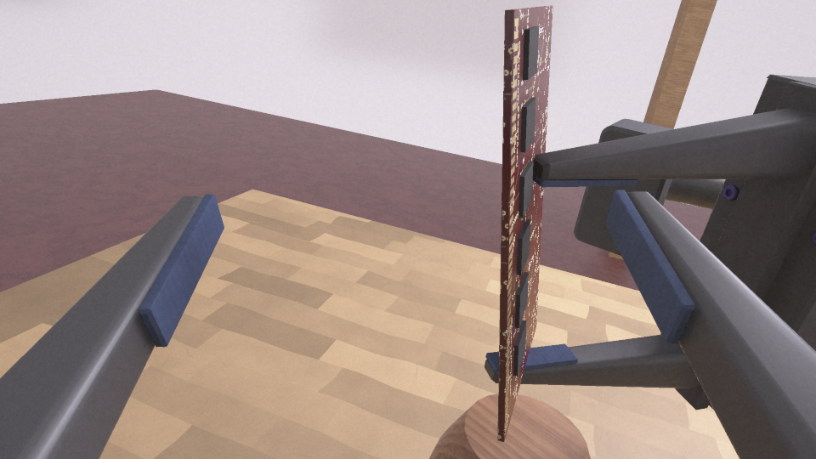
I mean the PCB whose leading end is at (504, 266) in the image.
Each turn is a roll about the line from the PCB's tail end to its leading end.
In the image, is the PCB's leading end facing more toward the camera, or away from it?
Toward
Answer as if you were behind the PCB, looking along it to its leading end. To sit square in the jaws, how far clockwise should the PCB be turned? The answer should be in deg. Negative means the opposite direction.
-10
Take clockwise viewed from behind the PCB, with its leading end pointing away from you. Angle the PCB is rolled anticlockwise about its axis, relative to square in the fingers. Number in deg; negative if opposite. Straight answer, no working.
-10
